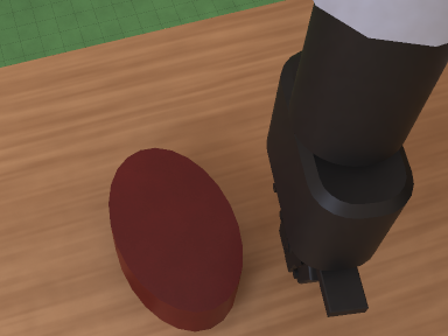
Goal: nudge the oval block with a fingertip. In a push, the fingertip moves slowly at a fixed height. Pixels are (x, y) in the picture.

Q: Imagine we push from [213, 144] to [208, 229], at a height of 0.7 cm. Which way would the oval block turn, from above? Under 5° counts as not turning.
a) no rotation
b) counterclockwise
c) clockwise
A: c
